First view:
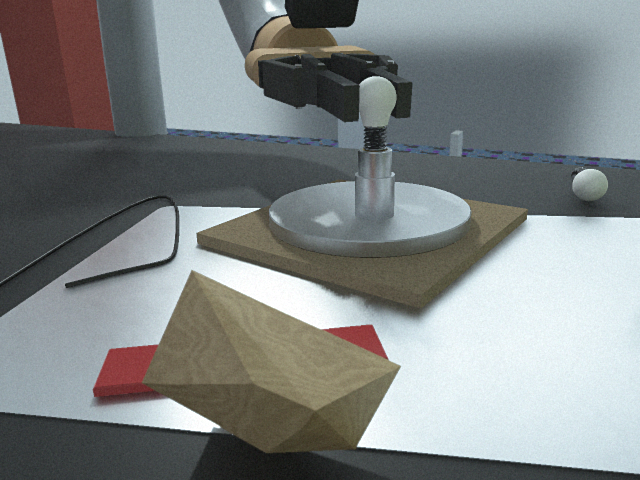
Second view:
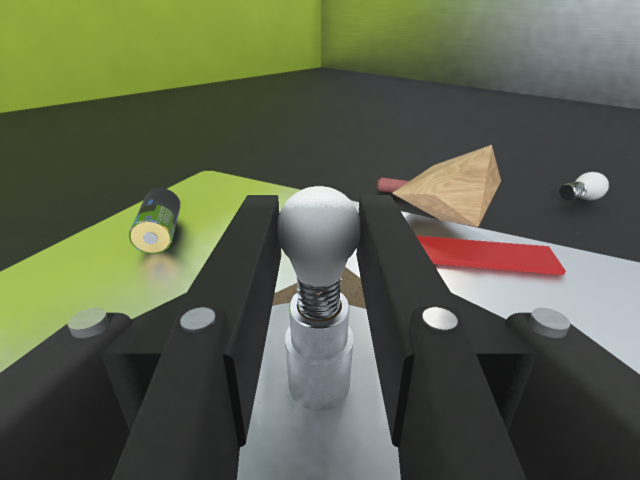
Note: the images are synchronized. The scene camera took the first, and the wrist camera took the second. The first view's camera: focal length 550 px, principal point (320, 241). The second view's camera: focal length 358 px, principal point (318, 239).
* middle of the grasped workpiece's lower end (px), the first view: (375, 148)
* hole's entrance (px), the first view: (375, 149)
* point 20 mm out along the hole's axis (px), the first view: (375, 114)
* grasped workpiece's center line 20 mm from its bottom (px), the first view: (375, 114)
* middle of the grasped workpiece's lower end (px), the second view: (318, 305)
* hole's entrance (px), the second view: (319, 304)
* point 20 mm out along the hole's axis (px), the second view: (319, 254)
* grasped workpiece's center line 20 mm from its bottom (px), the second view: (318, 255)
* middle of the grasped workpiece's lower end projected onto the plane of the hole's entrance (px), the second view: (318, 305)
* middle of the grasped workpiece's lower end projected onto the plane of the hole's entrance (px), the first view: (375, 149)

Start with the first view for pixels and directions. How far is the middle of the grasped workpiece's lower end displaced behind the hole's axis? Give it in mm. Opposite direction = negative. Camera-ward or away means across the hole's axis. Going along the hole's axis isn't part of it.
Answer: 0

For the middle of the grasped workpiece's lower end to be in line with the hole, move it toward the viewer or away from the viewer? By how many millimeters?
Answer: 0 mm
